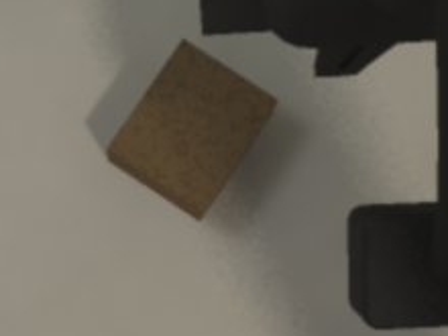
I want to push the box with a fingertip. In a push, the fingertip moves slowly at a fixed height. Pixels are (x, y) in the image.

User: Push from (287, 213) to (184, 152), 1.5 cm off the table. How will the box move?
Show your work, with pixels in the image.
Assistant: In the image, it goes mostly left.
The center of mass is at (191, 131).
The push's line passes below the center of mass.
Pushing left, below the center of mass, turns it clockwise.
Answer: It slides, and turns clockwise by about 30° (seen from above).
